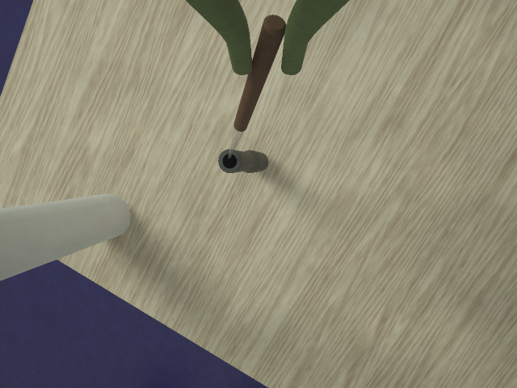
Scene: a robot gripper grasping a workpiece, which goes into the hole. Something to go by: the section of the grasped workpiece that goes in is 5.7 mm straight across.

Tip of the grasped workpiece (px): (229, 157)
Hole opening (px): (229, 161)
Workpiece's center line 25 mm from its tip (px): (234, 143)
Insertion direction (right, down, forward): [0.15, -0.10, 0.98]
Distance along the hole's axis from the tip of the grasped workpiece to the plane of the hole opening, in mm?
Unclear when looking along the axis: probably 0 to 18 mm. A look from the side would settle it.
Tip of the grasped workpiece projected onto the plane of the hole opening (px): (229, 157)
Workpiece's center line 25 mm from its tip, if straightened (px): (218, 157)
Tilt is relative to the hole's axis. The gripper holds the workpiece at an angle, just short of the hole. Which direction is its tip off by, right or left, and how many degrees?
Left, 20 degrees
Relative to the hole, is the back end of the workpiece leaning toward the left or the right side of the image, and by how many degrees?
Toward the right side, 20 degrees
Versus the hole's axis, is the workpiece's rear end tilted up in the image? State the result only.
Yes
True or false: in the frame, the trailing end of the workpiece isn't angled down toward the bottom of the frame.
True
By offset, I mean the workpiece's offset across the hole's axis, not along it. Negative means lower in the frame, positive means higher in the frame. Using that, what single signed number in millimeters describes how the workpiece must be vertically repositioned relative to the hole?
-2.2 mm
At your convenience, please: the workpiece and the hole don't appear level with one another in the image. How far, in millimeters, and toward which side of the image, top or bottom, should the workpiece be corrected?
Toward the bottom, 2.2 mm
